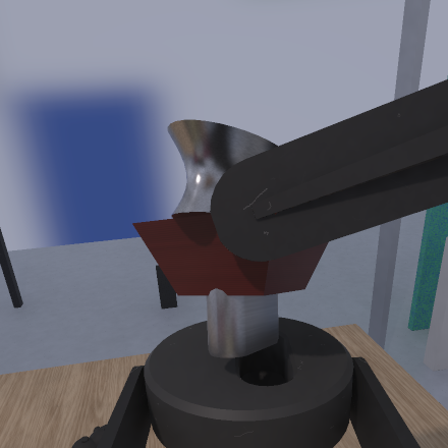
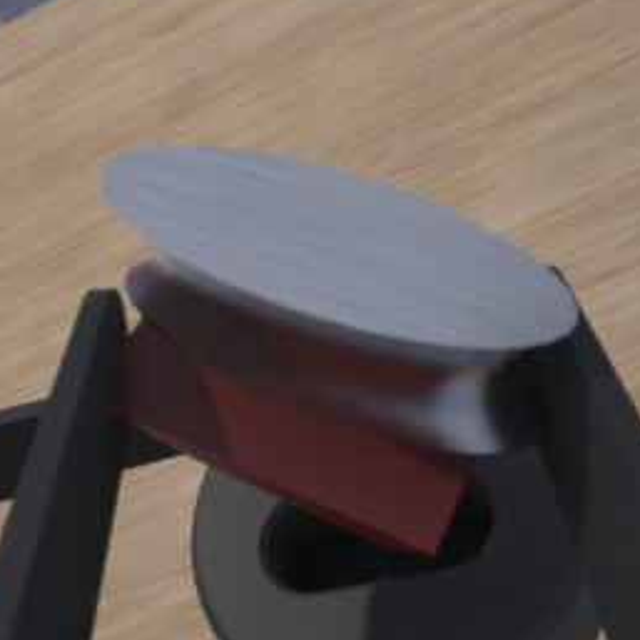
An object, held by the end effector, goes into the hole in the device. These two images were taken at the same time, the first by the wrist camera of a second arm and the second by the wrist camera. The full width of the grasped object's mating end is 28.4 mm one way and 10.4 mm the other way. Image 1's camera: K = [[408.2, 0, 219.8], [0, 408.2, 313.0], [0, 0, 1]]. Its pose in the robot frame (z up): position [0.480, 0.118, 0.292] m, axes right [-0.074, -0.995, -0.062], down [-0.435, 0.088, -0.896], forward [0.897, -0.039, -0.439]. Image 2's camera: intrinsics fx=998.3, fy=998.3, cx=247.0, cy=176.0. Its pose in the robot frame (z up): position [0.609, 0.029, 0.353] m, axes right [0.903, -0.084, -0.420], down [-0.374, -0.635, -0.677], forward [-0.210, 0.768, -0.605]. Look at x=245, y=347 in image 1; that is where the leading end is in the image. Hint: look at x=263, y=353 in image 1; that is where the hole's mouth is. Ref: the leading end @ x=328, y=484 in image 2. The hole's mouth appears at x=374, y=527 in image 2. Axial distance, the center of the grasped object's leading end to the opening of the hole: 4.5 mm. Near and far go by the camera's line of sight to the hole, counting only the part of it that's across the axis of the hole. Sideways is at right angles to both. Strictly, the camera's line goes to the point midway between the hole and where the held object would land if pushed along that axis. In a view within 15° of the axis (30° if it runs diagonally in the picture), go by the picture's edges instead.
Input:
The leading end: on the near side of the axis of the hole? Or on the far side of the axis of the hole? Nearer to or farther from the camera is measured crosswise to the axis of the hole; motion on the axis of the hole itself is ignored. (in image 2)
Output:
far side
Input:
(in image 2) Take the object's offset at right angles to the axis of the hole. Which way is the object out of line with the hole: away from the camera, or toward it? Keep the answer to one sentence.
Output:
It is out of line away from the camera.
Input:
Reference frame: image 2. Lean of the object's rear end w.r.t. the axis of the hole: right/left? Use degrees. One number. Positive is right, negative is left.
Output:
14
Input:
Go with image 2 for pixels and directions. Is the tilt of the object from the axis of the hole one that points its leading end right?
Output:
no
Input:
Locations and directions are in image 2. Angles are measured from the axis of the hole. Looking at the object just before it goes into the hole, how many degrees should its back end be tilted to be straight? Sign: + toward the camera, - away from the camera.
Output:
-8°
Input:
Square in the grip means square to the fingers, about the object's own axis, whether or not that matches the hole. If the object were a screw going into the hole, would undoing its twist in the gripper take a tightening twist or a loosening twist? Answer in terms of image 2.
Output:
It would take a loosening twist of 29 degrees.
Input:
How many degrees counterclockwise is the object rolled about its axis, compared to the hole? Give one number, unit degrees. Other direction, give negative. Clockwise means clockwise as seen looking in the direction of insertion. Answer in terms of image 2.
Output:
-29
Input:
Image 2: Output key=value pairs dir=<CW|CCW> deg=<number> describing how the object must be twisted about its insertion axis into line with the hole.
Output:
dir=CCW deg=29
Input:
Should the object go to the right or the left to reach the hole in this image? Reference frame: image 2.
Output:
The right
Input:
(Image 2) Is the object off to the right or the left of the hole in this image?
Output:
The left
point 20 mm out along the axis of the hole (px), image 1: x=262, y=286
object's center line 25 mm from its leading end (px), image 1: x=243, y=254
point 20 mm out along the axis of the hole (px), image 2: x=330, y=451
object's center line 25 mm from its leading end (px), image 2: x=323, y=379
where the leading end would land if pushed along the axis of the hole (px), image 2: x=338, y=500
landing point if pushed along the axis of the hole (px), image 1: x=246, y=362
